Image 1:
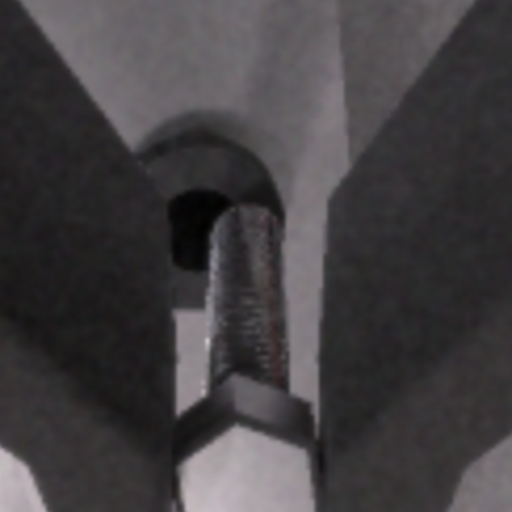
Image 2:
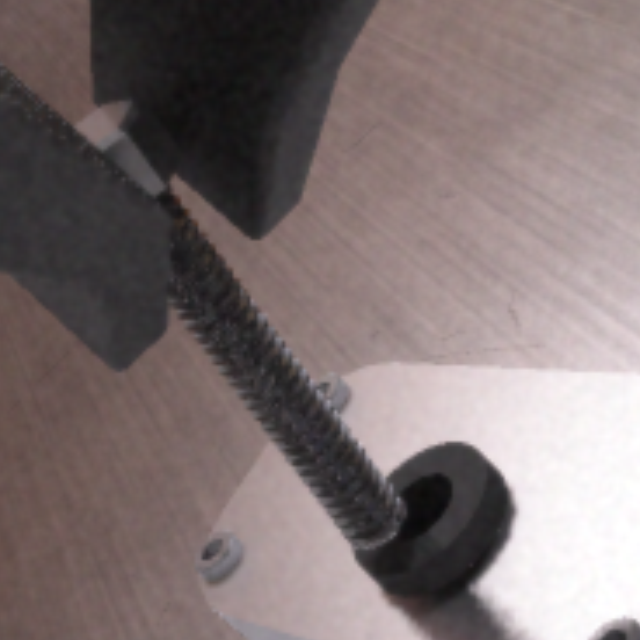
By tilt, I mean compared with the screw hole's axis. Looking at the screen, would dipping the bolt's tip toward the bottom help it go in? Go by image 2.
No
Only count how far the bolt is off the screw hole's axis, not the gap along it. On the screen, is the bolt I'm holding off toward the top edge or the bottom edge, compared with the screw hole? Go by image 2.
bottom
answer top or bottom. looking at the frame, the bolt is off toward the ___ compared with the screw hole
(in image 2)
bottom
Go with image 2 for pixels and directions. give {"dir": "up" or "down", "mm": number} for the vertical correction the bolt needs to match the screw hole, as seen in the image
{"dir": "up", "mm": 3.6}
